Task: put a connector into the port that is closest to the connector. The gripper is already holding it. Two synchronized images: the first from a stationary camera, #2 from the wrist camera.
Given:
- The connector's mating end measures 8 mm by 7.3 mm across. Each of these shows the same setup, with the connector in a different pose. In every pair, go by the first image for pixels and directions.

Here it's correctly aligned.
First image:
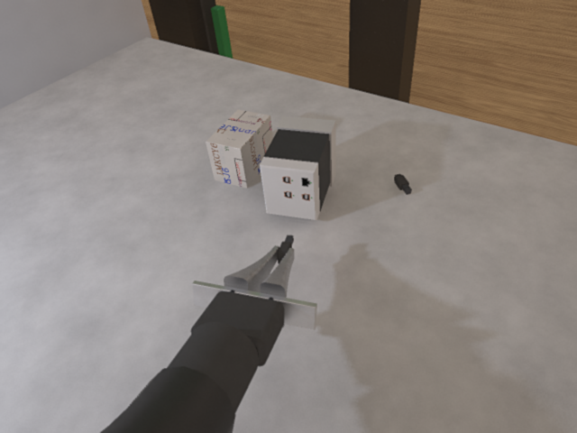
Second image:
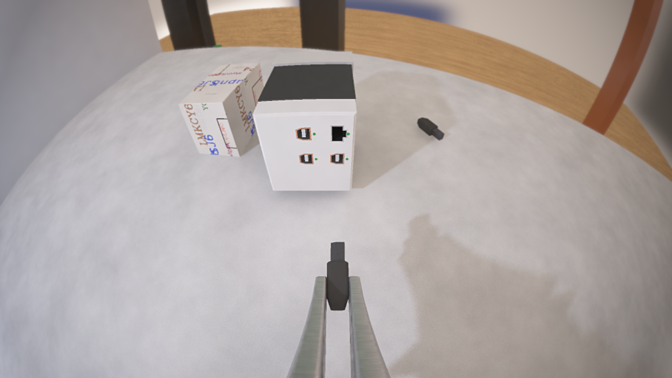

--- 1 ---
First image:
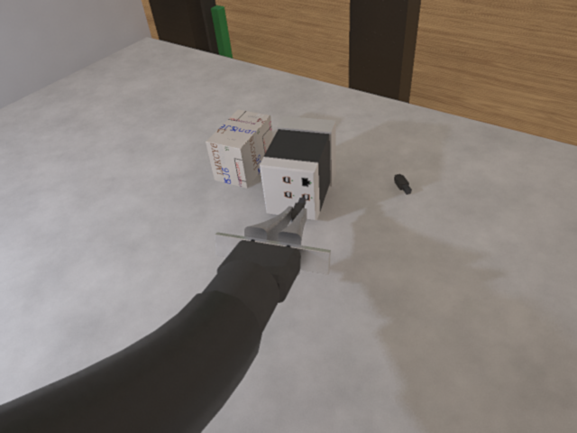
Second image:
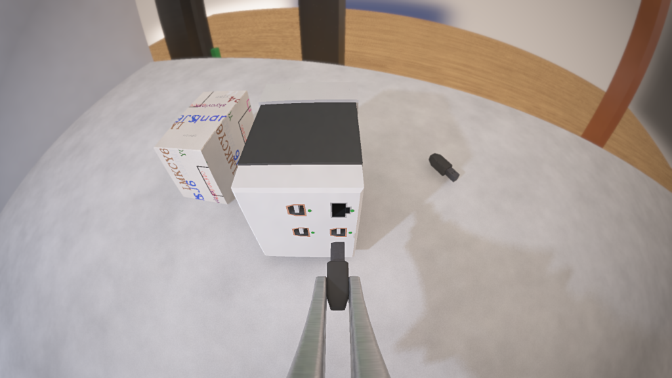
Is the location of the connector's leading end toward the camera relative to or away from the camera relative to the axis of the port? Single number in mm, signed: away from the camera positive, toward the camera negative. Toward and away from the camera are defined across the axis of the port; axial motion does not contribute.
-4.7
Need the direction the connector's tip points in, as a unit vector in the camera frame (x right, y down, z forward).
[0.27, -0.67, 0.69]

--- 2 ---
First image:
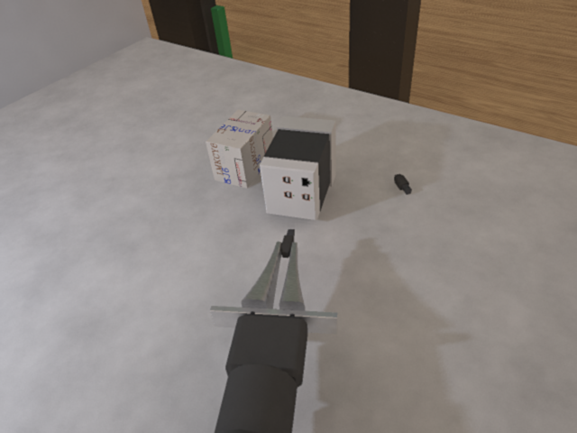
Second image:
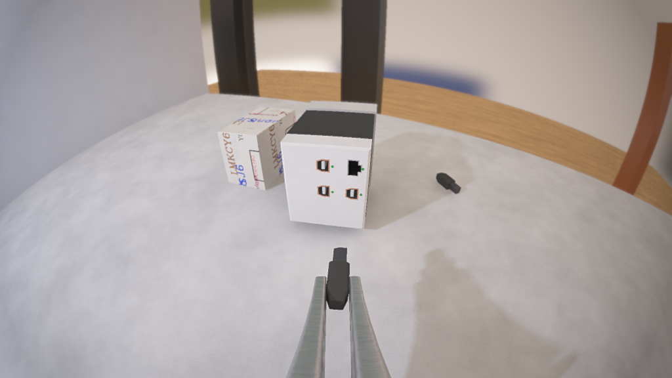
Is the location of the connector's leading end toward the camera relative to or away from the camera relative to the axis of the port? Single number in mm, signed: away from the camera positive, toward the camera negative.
-3.9
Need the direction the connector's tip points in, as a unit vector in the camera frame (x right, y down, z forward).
[0.18, -0.65, 0.74]

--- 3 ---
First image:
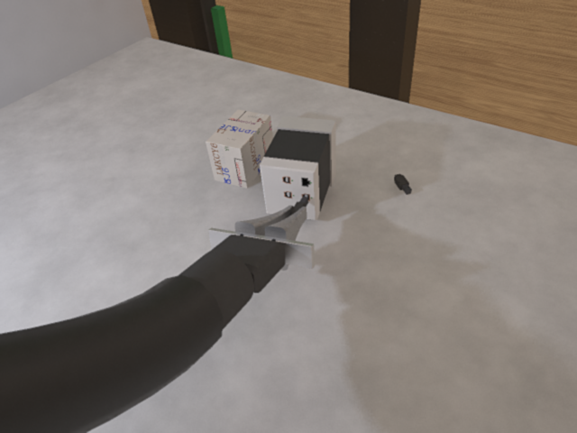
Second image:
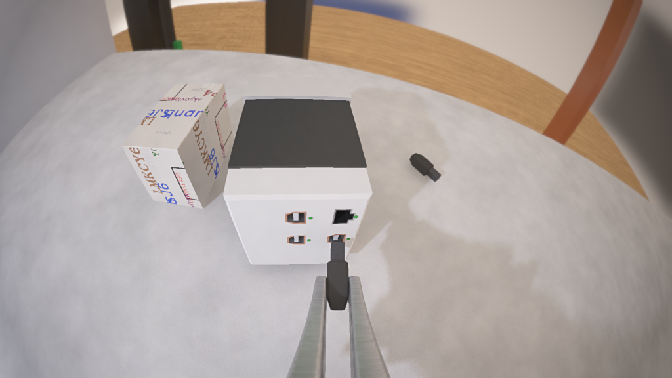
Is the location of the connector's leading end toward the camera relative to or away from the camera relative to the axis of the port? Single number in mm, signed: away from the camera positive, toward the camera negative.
-0.1
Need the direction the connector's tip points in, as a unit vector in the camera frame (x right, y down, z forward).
[0.38, -0.65, 0.66]
